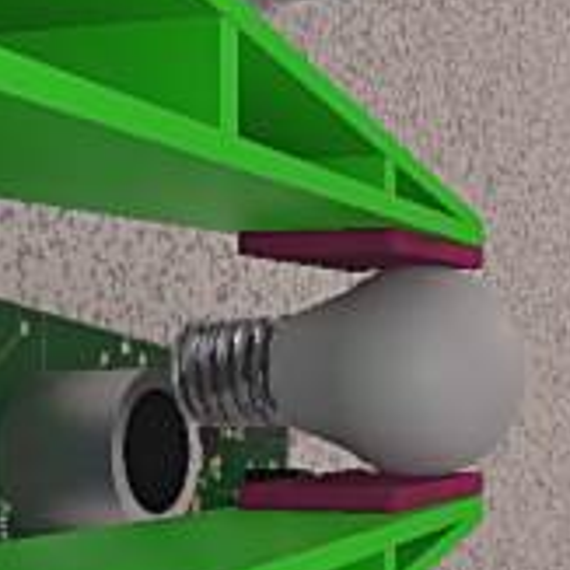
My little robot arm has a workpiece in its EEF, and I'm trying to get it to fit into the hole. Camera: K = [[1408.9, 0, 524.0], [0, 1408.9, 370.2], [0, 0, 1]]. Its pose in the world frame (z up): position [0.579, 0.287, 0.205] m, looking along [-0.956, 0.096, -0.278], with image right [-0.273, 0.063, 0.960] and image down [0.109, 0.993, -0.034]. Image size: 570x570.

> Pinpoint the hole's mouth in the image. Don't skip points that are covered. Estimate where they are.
(157, 451)

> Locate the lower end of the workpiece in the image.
(197, 370)

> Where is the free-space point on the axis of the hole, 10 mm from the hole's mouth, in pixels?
(245, 449)

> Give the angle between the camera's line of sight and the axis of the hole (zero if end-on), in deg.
59

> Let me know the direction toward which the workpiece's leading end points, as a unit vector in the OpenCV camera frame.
[-0.95, 0.00, 0.31]

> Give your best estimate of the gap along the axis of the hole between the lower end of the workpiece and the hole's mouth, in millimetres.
2.2

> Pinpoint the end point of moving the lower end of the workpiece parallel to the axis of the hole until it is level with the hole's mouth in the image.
(179, 371)

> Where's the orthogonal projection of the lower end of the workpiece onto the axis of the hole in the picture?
(176, 450)

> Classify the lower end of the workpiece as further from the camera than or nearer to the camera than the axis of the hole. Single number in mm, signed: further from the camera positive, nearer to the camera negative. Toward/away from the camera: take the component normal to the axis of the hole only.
4.7

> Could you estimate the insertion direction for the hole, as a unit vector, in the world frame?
[0.00, 0.00, -1.00]

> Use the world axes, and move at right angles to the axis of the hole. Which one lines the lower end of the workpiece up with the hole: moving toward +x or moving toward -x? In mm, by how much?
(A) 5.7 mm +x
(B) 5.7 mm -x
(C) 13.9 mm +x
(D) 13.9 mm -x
A

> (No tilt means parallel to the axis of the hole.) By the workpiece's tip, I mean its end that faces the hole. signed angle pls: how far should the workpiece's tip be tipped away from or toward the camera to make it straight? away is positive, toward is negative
-2°

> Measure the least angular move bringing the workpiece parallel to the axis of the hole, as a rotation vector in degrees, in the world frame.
[2, -2, 0]

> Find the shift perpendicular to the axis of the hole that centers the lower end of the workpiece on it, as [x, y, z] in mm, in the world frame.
[5.7, 7.7, 0.0]

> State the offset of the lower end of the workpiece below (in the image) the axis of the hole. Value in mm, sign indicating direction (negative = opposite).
-8.3

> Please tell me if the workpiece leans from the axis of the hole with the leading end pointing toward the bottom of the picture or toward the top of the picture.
up

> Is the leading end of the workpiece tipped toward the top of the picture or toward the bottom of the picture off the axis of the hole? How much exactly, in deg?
2 deg up
